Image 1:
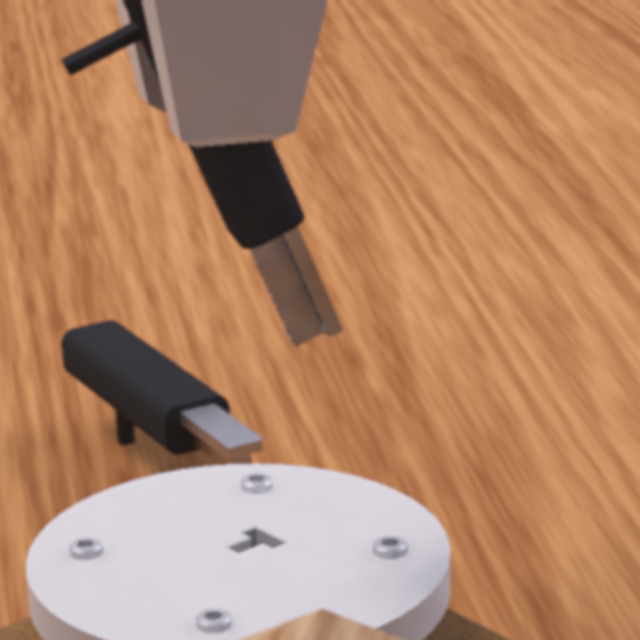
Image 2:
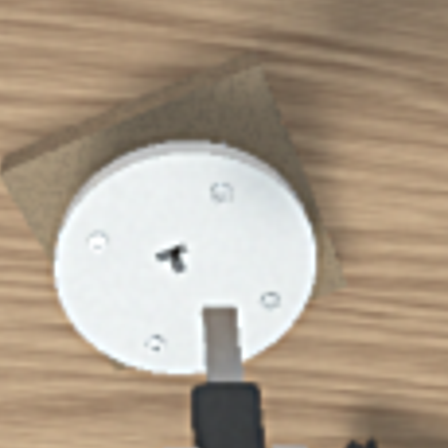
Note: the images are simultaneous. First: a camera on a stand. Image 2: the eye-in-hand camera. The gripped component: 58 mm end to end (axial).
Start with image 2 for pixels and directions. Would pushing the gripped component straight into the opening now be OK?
Not yet. Swing the gripped component's tail end 2° to the right and 21° nearer to the camera, pivoting on its tip. Twist it 25° anticlockwise, as seen from its tail end. Move the gripped component 6.7 mm to the left and 7.0 mm further from the camera. Then push it straight in.
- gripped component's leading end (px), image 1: [315, 333]
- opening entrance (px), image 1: [252, 541]
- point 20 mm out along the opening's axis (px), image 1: [246, 402]
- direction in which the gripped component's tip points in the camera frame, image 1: [0.41, 0.78, 0.47]
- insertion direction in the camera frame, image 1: [0.06, 0.90, 0.44]
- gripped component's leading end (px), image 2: [217, 314]
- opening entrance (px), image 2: [175, 260]
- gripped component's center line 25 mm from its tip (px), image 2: [228, 438]
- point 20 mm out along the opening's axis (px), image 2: [181, 316]
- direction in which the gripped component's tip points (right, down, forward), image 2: [-0.02, -0.84, 0.54]
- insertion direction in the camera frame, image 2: [-0.02, -0.59, 0.81]
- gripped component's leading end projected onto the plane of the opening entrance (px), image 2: [204, 228]
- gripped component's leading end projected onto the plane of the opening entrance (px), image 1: [321, 551]
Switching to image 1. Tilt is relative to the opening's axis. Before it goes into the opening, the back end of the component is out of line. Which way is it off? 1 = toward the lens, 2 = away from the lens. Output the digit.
1
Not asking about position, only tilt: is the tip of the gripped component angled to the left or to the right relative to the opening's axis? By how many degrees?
right, 20°
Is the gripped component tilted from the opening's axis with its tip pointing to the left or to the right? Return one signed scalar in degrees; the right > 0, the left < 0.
20
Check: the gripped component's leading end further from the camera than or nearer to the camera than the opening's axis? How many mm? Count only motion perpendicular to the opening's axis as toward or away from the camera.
nearer, 3.5 mm
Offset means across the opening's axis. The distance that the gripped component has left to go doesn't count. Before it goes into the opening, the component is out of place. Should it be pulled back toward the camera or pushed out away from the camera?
Pushed out
